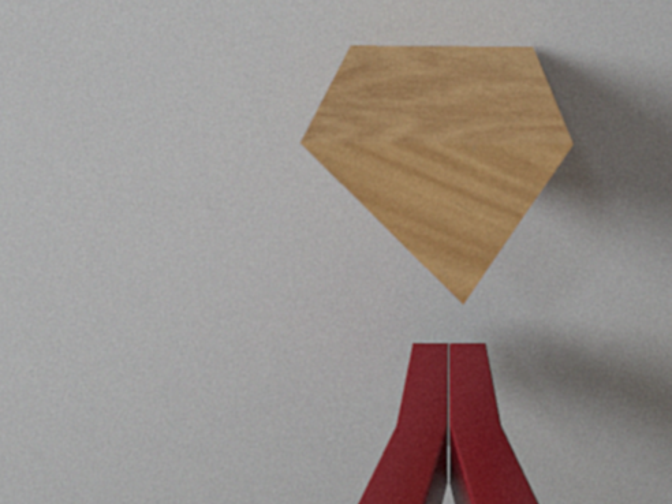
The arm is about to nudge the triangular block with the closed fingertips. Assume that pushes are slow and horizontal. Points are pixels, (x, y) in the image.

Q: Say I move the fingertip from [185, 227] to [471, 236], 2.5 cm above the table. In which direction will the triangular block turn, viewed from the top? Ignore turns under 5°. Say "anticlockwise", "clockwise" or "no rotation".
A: anticlockwise
